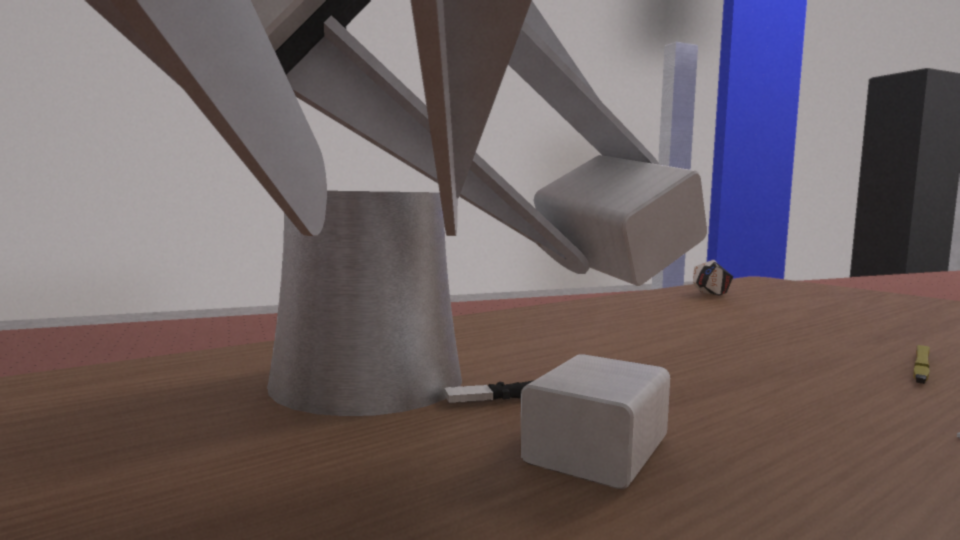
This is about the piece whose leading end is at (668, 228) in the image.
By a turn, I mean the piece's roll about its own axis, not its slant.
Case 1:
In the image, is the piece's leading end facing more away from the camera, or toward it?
toward

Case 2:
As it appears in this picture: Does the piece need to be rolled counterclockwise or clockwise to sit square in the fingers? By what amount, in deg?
counterclockwise, 21.1 degrees

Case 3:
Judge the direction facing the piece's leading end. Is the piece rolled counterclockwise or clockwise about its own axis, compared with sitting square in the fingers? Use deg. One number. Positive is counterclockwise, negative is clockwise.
-21.1
